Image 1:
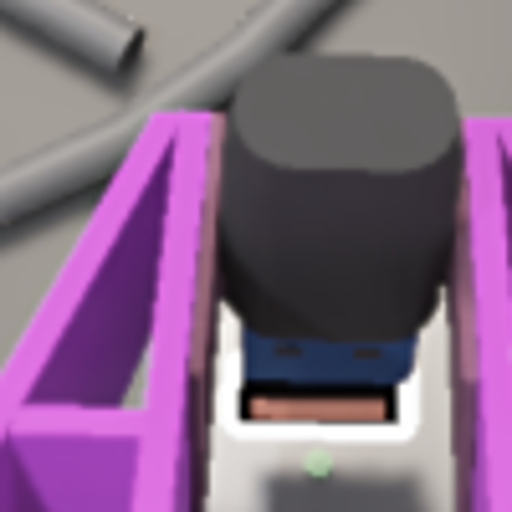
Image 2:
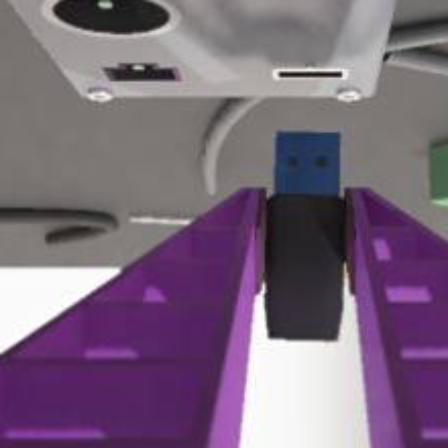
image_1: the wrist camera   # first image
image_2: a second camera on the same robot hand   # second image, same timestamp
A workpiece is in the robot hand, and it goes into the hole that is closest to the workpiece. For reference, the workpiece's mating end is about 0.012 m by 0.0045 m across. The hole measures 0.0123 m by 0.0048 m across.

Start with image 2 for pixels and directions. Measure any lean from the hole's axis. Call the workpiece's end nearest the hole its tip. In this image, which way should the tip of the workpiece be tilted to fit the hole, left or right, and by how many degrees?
Left, 2 degrees
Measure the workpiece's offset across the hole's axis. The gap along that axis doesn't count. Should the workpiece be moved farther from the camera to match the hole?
Yes
